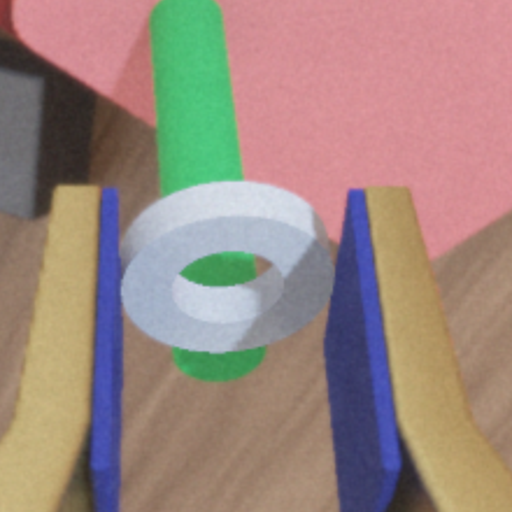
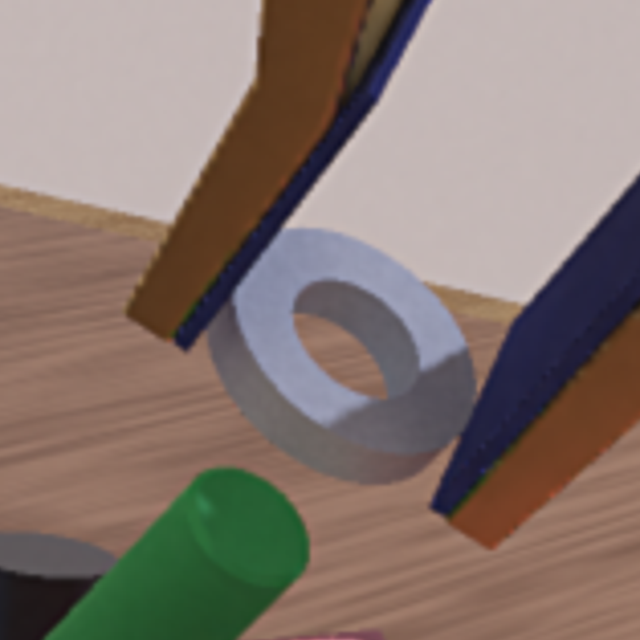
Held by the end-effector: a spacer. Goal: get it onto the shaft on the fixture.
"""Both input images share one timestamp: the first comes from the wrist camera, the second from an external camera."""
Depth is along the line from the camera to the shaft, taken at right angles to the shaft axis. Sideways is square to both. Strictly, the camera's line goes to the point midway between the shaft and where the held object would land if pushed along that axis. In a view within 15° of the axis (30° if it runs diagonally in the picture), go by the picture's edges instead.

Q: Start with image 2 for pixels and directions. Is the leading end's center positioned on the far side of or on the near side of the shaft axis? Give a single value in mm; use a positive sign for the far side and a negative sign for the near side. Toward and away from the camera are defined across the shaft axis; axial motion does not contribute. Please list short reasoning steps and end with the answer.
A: Image 2: leading end at (324, 372), shaft at (252, 521)
Image 1: leading end at (224, 252), shaft at (220, 358)
Let g be the gap along the axis, d the offset away from image 2's camera, and s the offset to the right in image 2
s ≈ -3.6 mm
In image 2 it looks 11.6 mm out along the axis: 0.73 g + 0.68 d + 0.01 s = 11.6
In image 1 it looks -10.0 mm out along the axis: 0.81 g - 0.56 d + 0.17 s = -10.0
Solving: g = 0.1 mm, d = 17.0 mm
So: +17.0
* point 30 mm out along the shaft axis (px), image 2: (489, 275)
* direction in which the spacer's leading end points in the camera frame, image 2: [-0.36, 0.60, 0.71]
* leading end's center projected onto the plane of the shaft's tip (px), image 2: (323, 373)
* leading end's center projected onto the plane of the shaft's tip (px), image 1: (223, 251)
